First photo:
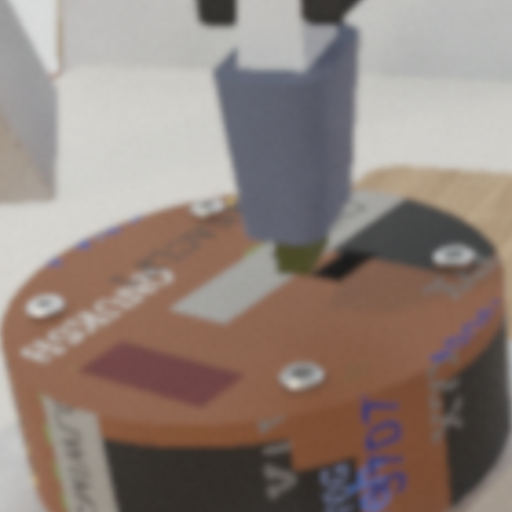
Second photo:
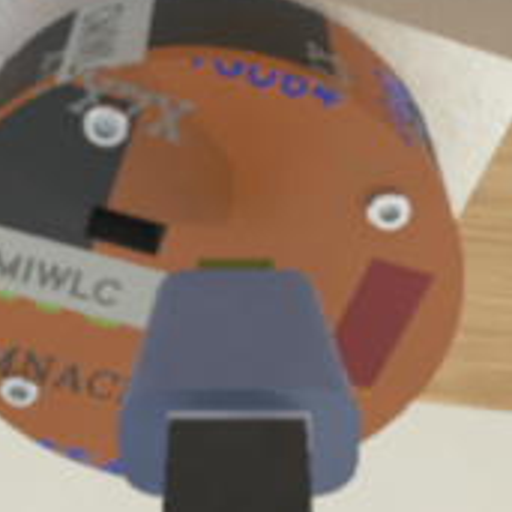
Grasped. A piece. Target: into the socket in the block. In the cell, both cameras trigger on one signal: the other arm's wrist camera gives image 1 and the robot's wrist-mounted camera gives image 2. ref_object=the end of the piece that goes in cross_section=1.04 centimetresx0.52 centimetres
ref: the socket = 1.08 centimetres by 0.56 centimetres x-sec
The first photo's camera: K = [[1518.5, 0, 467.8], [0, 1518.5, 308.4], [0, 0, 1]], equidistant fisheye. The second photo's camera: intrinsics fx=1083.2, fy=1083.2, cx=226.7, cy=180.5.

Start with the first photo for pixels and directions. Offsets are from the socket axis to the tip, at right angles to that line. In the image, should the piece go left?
No
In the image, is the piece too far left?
Yes
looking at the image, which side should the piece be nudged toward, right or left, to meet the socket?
right
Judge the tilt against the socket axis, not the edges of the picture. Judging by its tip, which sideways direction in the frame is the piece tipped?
Left
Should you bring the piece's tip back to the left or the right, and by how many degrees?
The right, 2°
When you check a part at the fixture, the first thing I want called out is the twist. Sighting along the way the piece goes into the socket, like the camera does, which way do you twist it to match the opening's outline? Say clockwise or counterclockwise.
clockwise
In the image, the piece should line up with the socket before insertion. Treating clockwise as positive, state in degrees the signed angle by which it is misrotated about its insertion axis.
-19°
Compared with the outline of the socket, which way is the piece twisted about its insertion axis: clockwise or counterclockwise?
It's twisted counterclockwise.
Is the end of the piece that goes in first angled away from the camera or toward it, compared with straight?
away
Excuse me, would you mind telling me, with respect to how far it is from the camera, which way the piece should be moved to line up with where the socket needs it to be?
Farther from the camera
